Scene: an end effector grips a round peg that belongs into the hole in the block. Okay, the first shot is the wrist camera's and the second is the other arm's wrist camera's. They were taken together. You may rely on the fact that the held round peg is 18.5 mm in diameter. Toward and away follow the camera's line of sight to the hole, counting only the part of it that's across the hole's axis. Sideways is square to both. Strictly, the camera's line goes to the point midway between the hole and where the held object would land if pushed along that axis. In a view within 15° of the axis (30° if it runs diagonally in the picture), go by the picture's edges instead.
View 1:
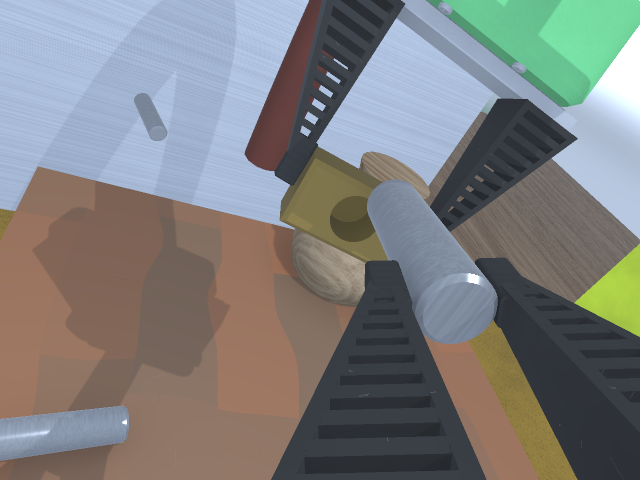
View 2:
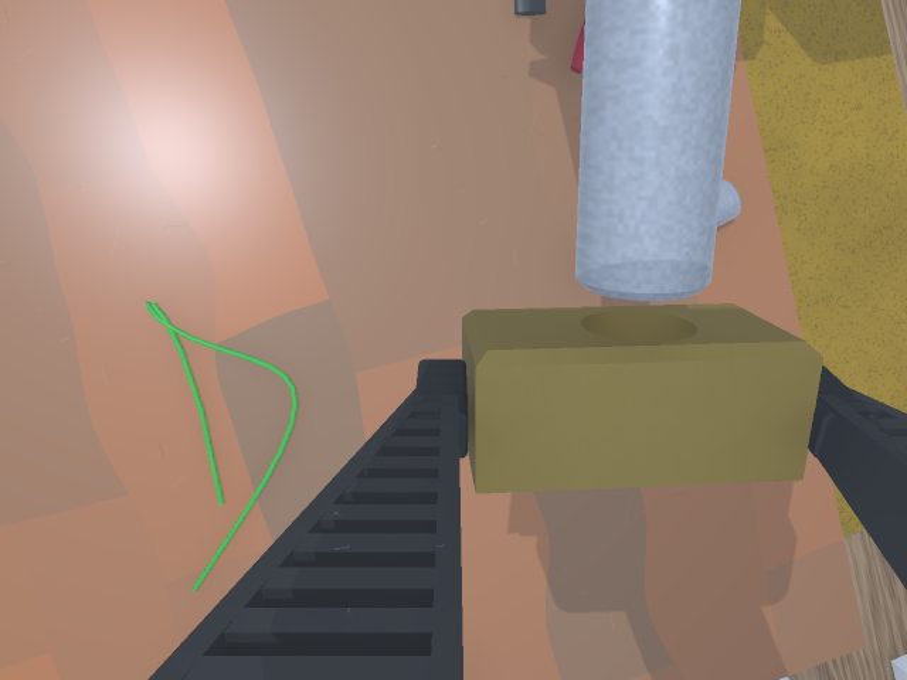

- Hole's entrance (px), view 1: (354, 219)
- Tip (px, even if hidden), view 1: (392, 203)
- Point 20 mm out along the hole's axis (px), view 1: (361, 242)
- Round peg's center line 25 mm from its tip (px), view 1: (409, 232)
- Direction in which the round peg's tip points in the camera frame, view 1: [-0.07, -0.42, 0.90]
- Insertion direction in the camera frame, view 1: [-0.05, -0.43, 0.90]
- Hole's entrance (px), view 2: (637, 324)
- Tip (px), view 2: (640, 286)
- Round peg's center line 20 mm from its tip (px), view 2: (651, 139)
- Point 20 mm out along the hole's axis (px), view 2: (646, 204)
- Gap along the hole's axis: 10.0 mm
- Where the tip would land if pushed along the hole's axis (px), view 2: (635, 353)
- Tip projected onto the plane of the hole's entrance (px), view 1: (387, 193)

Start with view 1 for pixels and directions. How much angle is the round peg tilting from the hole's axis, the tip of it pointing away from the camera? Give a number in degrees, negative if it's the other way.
+0.1

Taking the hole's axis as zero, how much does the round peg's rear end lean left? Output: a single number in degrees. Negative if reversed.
-1.3

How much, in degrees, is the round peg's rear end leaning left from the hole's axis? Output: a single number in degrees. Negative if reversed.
-1.3

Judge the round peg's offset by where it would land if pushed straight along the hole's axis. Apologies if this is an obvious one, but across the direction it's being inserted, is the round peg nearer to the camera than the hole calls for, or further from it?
nearer

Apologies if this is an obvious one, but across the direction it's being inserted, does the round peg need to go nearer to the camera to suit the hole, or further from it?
further
